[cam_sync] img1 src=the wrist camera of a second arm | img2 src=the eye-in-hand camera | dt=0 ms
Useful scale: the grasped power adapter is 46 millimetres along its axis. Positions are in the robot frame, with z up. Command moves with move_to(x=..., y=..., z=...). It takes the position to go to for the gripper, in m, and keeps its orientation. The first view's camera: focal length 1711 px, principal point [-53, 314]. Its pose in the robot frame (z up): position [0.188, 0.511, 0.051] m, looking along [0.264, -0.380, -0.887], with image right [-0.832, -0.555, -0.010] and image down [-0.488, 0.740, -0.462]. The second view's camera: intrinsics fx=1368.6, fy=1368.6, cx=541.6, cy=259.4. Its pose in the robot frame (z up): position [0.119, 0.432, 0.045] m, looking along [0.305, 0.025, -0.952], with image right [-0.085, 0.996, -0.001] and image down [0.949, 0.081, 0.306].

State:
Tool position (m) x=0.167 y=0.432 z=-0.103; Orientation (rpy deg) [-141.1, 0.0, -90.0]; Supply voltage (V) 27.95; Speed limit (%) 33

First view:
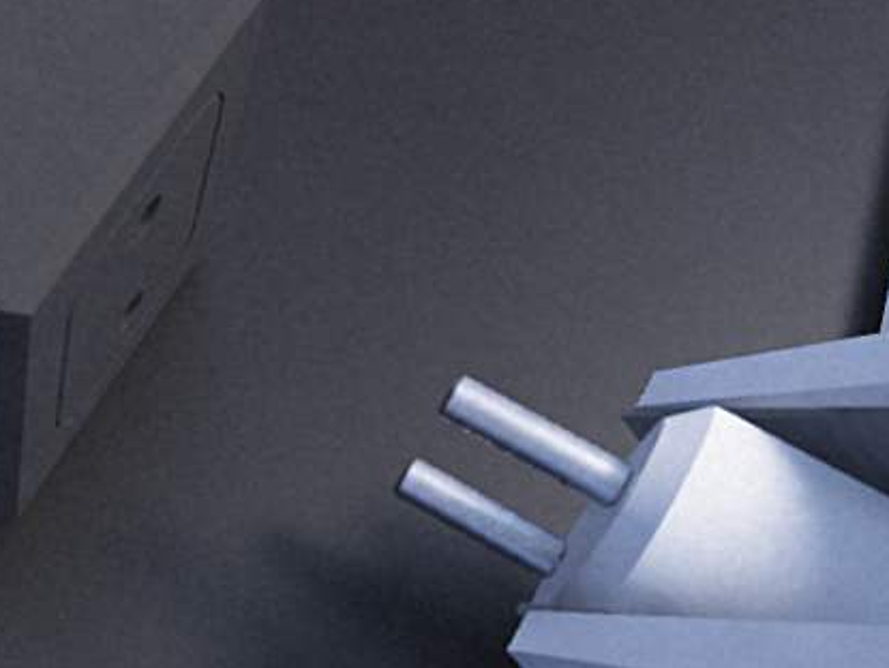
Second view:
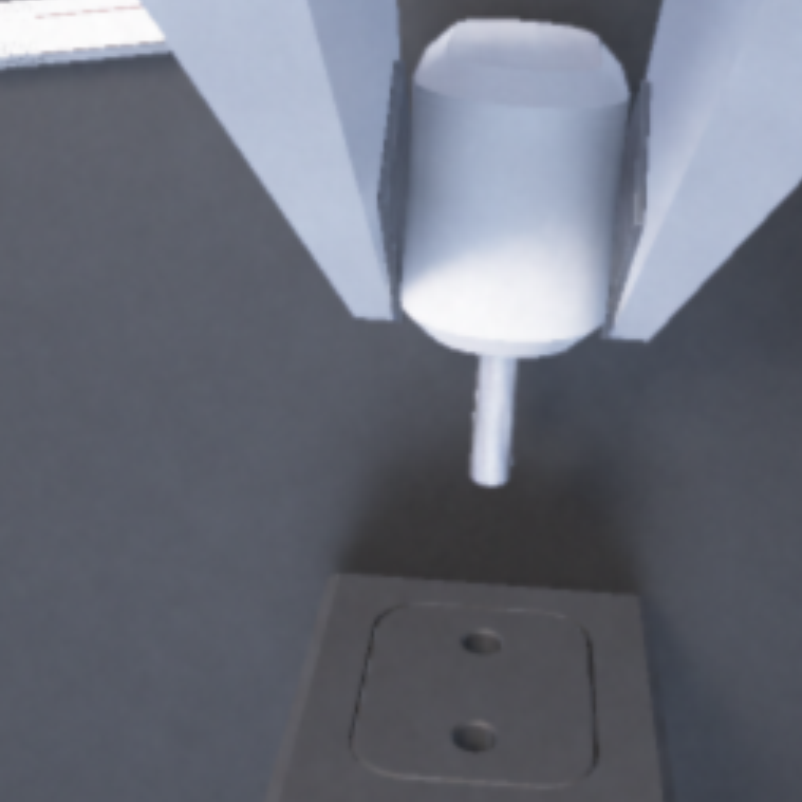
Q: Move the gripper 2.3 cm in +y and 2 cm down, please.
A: move_to(x=0.167, y=0.455, z=-0.123)
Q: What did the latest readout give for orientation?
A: [-141.1, 0.0, -90.0]
